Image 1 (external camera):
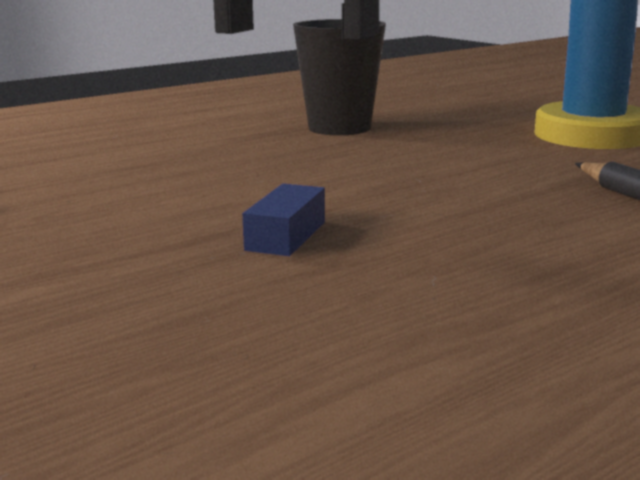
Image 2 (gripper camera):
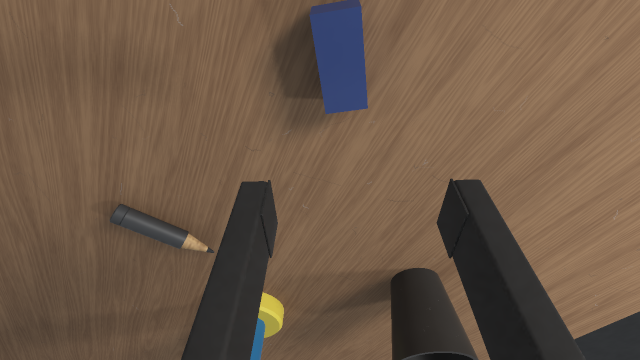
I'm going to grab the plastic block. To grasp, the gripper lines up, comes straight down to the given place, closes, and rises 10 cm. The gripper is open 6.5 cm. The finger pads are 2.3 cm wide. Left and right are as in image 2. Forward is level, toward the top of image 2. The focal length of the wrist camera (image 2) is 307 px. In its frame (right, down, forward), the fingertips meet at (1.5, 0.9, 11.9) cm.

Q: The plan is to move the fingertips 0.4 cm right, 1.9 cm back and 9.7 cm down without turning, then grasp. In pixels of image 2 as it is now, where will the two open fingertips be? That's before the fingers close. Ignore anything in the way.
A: (303, 122) and (400, 121)

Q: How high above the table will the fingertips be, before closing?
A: 0.8 cm

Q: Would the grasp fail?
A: Yes.
